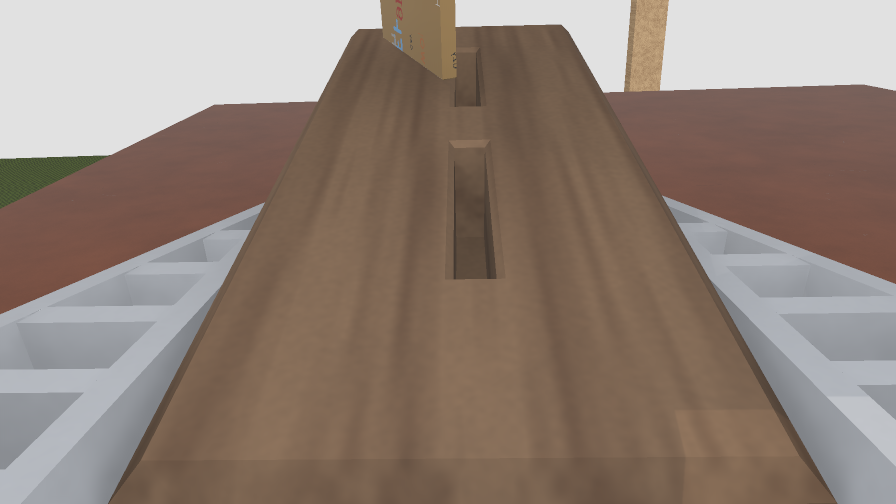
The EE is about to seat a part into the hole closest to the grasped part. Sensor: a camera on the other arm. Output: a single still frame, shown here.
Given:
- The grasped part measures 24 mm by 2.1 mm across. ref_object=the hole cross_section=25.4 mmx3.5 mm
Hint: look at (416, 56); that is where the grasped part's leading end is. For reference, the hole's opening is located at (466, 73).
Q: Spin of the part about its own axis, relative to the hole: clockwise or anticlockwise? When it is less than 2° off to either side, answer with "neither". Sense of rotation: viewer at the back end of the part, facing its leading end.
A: Anticlockwise
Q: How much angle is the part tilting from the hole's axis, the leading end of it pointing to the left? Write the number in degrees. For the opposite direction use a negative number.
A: 0
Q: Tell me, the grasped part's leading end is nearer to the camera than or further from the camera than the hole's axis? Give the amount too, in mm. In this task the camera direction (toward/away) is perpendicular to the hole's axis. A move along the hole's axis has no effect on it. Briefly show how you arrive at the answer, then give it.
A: Leading end at (416, 56), hole at (466, 73)
Gap along the axis ≈ 1.6 mm
Pushed straight in, it lands at (417, 67)
Its miss has a component of 7.5 px further from the camera
Scale that way ≈ 2.12 px/mm
Offset = 7.5 / 2.12 = 3.5 mm
Answer: Further, 3.5 mm
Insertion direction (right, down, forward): [0.03, 0.83, 0.56]
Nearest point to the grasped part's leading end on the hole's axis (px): (466, 62)
